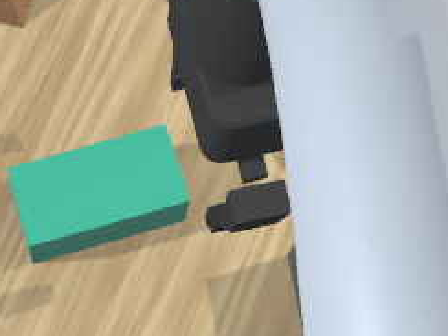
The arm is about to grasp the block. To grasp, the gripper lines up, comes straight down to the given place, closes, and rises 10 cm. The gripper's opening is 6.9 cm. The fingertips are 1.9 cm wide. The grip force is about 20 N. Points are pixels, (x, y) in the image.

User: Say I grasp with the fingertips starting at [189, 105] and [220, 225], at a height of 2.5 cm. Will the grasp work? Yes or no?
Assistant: No
